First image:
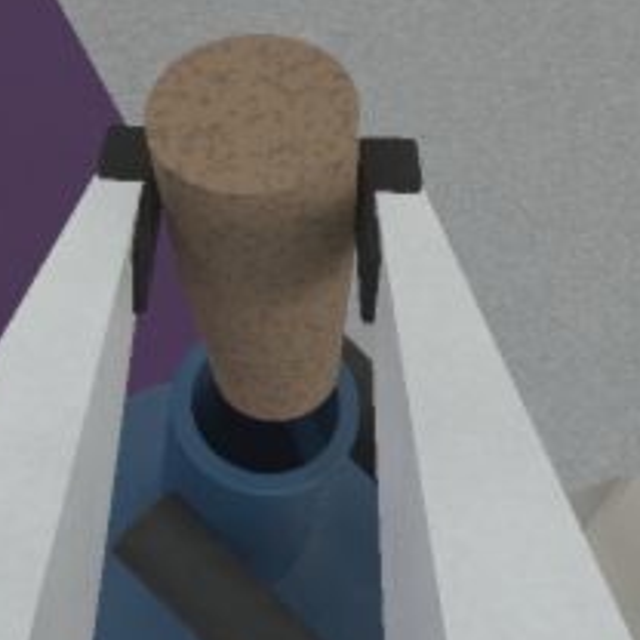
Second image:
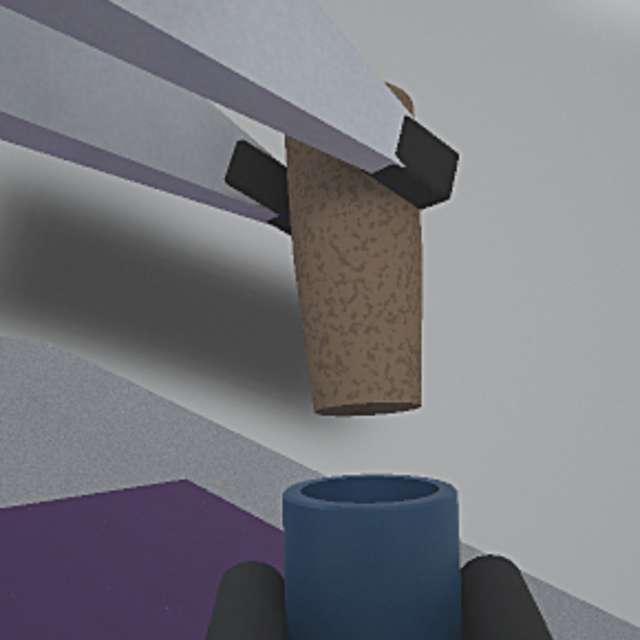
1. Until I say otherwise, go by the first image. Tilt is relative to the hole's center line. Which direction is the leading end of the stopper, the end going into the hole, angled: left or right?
right

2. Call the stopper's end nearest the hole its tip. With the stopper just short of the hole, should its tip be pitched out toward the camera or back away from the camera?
Back away from the camera
